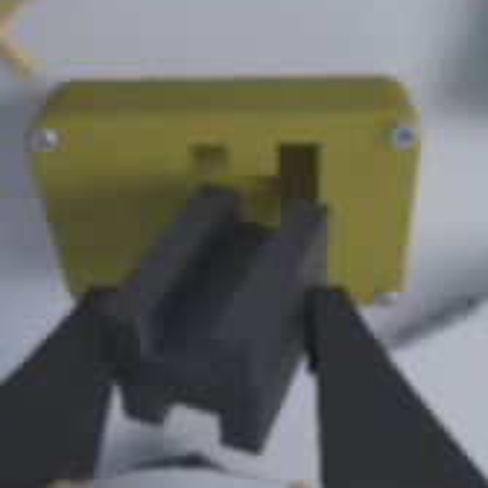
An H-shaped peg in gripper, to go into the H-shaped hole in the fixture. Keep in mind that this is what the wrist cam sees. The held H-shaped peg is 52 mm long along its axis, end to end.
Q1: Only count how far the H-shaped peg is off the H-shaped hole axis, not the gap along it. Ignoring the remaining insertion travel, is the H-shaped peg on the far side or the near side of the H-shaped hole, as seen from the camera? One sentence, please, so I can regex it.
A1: It is on the far side.
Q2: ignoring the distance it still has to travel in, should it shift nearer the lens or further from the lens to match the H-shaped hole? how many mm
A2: nearer the lens, 6 mm
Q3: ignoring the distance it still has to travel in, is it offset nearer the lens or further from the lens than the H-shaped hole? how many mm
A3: further from the lens, 6 mm
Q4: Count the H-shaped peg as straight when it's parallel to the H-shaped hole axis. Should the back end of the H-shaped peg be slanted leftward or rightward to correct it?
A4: It should be slanted rightward.
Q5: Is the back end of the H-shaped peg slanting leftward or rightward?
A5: It slants leftward.
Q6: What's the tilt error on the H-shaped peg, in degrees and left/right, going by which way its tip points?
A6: 19° right
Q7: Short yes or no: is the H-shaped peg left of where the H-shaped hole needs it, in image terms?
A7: No
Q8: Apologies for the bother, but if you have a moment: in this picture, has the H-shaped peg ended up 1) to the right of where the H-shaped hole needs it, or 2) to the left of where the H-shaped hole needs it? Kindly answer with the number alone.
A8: 1
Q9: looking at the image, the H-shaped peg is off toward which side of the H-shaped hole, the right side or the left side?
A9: the right side
